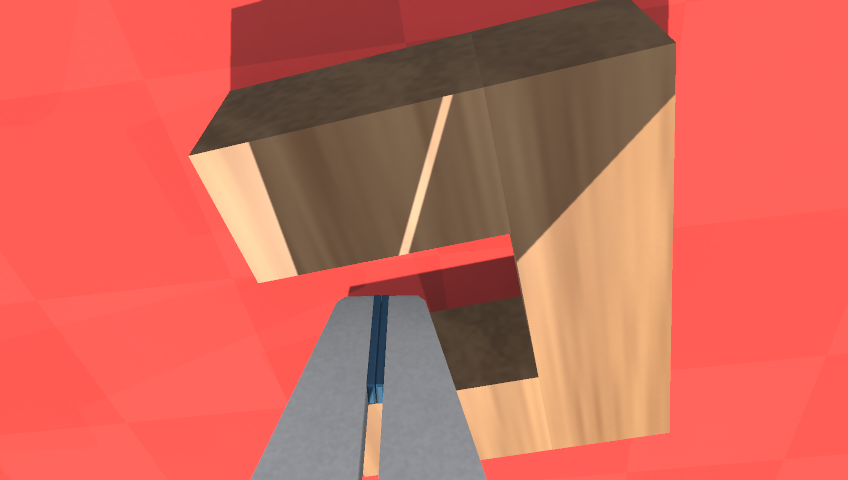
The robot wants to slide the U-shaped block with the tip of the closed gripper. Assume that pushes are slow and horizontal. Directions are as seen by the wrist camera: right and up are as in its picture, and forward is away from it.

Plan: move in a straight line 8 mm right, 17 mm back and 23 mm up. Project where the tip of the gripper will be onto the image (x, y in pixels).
[432, 146]

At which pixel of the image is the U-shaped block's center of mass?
[494, 274]

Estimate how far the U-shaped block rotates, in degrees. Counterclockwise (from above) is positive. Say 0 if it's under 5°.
-16

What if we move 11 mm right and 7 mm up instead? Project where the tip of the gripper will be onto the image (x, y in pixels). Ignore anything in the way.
[447, 262]

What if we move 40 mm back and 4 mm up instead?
[351, 304]
